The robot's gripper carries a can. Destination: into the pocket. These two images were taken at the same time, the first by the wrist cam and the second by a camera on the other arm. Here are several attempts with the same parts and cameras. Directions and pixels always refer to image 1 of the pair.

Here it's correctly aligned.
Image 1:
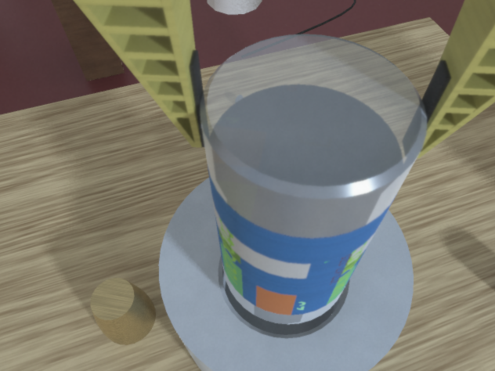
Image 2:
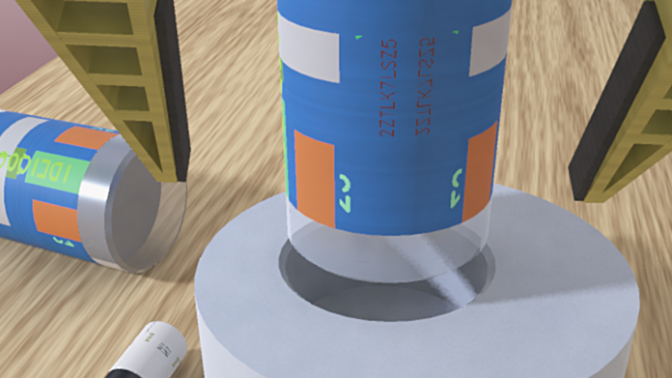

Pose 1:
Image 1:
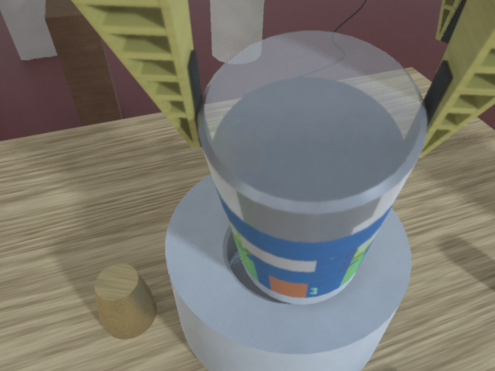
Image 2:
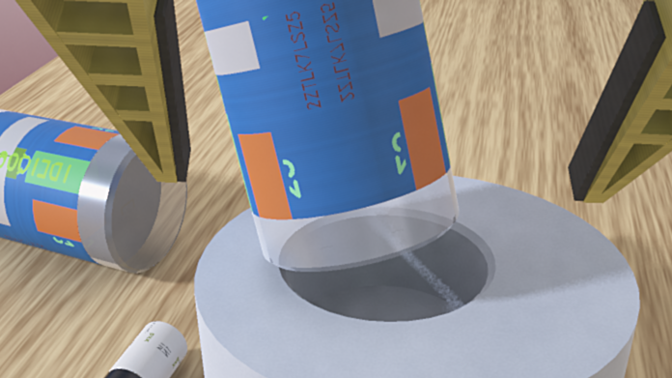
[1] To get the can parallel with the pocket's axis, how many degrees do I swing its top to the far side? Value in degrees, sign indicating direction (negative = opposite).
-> 18
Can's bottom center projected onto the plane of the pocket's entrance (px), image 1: x=297, y=255
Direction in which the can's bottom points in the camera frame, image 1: [0.08, 0.47, 0.88]
